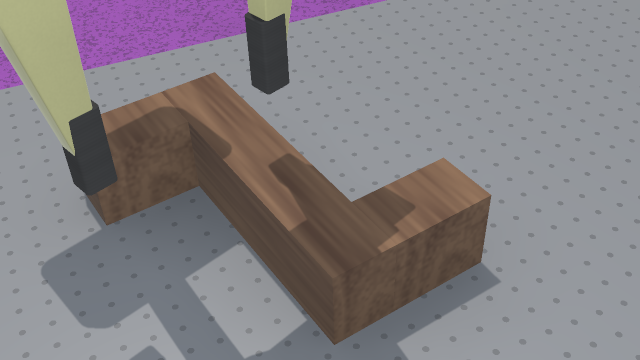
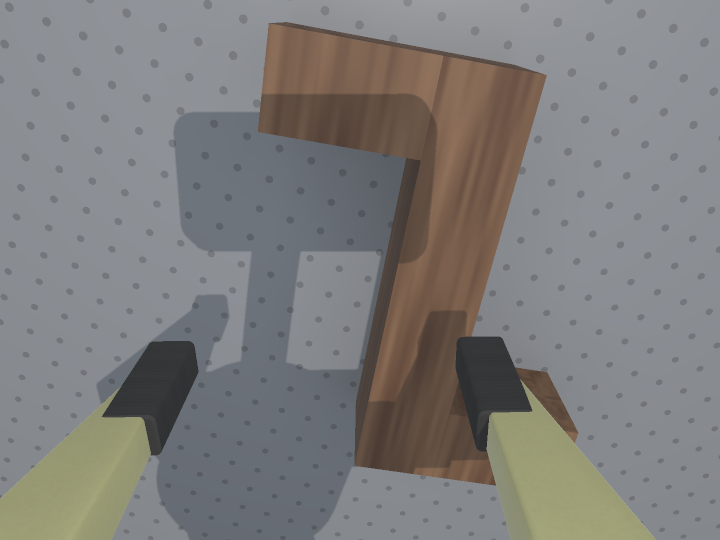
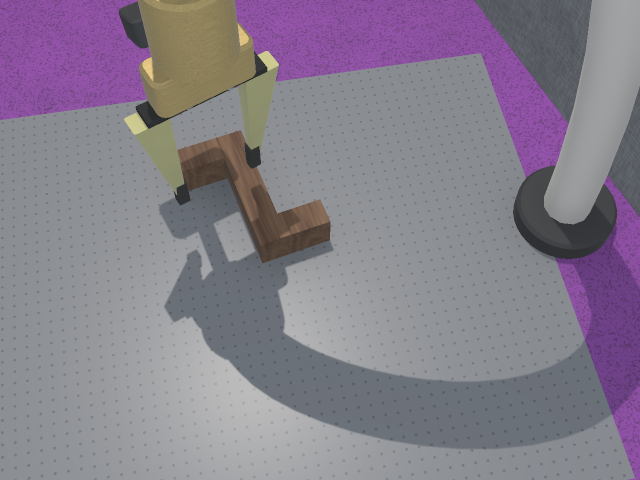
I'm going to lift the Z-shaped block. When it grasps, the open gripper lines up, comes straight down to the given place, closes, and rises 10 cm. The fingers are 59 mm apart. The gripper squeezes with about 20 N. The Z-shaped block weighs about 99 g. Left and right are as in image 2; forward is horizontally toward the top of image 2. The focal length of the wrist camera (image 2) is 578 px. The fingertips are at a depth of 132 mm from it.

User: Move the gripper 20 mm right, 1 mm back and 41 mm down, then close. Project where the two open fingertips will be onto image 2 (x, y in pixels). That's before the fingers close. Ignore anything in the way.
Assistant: [303, 285] and [504, 282]

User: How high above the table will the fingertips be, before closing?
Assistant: 21 mm

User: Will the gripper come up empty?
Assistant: No
